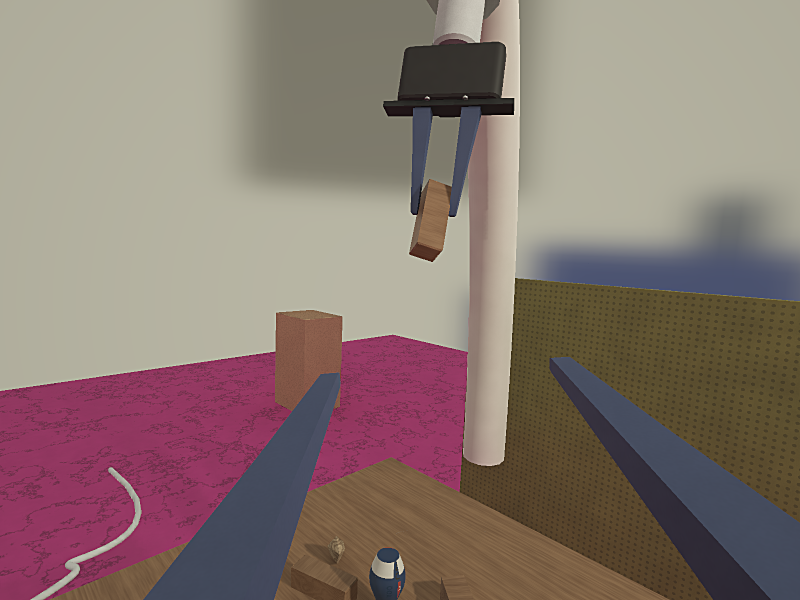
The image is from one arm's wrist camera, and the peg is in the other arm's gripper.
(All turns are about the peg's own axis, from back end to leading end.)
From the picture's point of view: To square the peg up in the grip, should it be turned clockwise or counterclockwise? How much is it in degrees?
29 deg counterclockwise

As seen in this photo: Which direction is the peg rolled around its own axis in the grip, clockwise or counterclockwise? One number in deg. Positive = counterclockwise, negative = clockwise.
-29

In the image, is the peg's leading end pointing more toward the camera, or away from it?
toward

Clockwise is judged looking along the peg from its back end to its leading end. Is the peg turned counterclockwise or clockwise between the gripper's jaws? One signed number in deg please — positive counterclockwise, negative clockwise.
29

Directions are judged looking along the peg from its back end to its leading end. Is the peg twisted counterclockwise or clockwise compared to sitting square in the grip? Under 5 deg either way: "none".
counterclockwise
